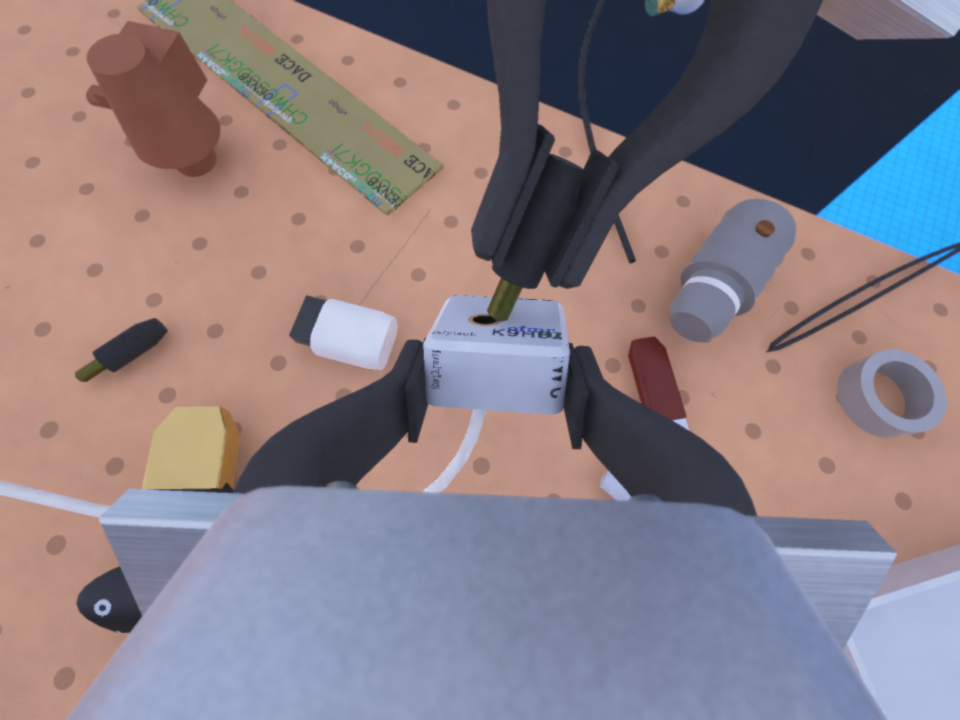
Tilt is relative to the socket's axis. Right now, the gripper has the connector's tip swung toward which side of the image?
Left
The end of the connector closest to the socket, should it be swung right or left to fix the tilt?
It should be swung right.
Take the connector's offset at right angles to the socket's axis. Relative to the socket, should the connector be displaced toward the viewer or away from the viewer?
Away from the viewer
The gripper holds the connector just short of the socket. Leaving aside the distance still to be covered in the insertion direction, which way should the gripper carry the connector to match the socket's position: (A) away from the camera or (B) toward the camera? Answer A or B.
A
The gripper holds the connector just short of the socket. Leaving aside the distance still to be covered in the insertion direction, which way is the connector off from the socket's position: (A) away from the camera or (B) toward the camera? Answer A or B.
B
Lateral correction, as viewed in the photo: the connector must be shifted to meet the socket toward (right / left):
Left
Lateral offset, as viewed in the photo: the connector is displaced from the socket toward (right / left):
Right
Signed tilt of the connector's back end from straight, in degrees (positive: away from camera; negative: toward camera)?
-5.0°
